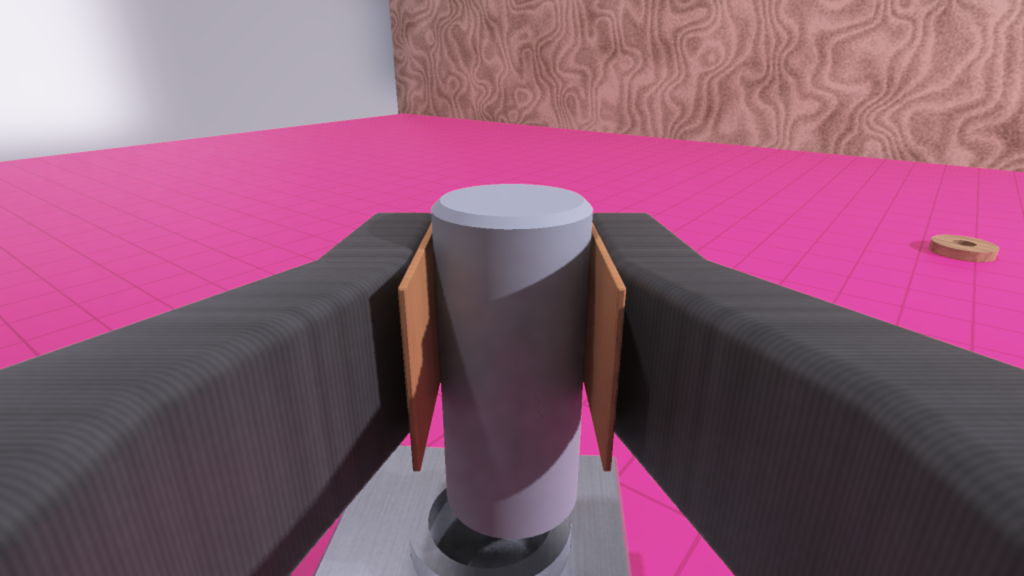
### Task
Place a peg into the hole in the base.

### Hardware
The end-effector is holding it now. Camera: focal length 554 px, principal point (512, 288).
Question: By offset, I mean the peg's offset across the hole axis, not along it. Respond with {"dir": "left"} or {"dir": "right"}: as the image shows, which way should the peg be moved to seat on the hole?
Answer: {"dir": "left"}

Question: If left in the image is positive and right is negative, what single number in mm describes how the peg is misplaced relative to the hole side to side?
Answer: -3.6 mm

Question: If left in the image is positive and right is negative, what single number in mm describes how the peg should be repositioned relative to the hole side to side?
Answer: +3.6 mm

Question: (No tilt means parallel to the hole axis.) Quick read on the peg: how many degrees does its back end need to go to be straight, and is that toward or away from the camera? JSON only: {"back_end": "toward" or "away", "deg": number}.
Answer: {"back_end": "toward", "deg": 1.6}

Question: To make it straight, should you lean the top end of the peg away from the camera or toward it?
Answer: toward

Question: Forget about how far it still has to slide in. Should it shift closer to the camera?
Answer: No

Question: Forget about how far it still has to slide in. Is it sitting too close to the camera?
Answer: Yes

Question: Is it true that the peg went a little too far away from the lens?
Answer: No
